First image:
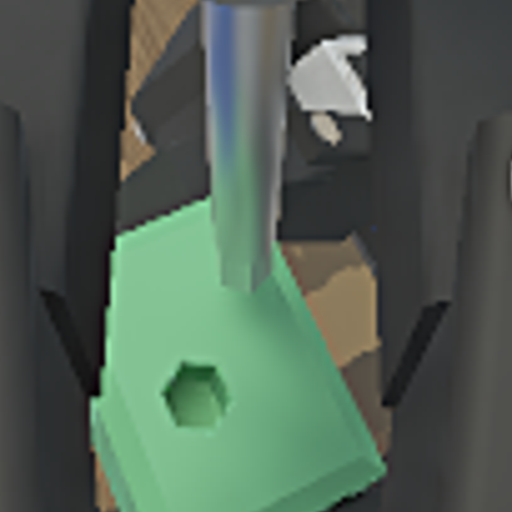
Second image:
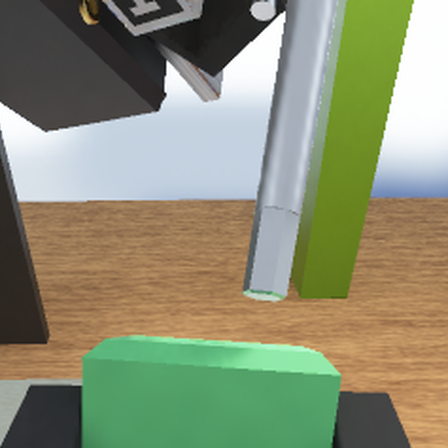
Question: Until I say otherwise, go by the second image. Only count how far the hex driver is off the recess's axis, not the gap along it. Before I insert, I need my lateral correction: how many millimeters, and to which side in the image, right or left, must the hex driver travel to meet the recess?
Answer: 8.1 mm, left

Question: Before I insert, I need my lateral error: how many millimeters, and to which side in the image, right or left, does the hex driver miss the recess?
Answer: 8.1 mm, right

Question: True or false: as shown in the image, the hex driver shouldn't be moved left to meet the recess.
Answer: False

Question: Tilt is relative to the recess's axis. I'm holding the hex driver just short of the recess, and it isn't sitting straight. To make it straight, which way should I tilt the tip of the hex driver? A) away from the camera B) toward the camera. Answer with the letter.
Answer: A

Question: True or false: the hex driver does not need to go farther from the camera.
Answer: False

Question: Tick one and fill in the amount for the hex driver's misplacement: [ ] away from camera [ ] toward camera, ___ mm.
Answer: Toward camera, 8.2 mm

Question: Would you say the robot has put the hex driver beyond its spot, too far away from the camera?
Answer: No

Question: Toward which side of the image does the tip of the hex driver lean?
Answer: Left

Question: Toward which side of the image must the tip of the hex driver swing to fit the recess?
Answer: Right

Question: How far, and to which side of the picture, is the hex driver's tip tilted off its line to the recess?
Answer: 4.5° to the left
